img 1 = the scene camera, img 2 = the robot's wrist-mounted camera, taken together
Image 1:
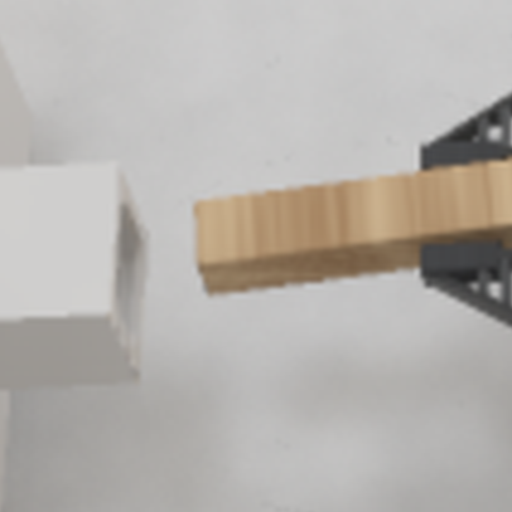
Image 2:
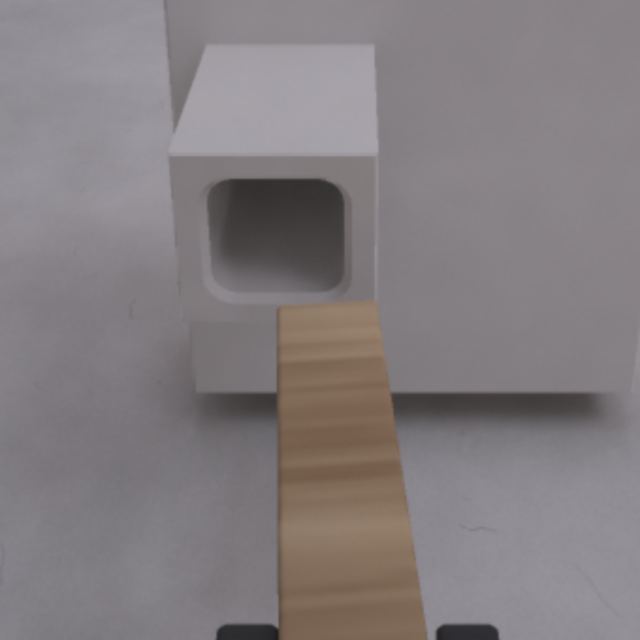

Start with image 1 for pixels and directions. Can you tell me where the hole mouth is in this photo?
[130, 272]
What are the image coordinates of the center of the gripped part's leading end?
[200, 248]
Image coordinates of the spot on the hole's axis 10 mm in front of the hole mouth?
[180, 269]
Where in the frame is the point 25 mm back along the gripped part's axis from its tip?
[325, 232]
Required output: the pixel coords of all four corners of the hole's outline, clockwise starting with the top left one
[123, 198], [142, 247], [137, 346], [116, 299]
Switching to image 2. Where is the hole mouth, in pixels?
[276, 241]
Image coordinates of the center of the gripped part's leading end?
[327, 339]
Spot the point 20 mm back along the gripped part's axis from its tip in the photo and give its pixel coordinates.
[335, 453]
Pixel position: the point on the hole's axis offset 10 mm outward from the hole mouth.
[270, 284]
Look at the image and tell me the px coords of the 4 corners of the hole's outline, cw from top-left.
[204, 183], [343, 183], [344, 297], [211, 297]
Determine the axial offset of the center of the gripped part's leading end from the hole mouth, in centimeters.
1.2
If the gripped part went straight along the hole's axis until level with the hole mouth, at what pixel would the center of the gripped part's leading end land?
[329, 284]
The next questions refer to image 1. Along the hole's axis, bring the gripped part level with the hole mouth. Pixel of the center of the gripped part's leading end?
[140, 252]
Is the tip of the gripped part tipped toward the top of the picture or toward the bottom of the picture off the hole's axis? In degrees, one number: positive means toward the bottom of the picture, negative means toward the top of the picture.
4
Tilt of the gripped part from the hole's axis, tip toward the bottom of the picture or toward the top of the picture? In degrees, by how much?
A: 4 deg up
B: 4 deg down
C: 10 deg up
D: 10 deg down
B
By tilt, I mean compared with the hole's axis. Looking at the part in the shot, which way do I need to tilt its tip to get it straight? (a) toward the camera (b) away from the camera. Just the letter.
b
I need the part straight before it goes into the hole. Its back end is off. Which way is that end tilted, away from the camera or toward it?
Away from the camera.
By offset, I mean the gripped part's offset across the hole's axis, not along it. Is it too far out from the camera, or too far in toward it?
Too far out from the camera, 11 mm.
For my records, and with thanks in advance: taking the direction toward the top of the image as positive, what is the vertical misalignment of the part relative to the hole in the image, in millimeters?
+4 mm
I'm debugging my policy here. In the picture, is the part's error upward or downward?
Upward
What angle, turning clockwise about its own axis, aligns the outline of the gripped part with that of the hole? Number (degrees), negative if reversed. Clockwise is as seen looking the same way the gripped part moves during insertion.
0
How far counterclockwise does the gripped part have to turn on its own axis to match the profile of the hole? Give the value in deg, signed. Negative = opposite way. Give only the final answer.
0
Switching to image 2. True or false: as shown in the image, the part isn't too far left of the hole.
True
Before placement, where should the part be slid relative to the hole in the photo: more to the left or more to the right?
It should be slid more to the left.
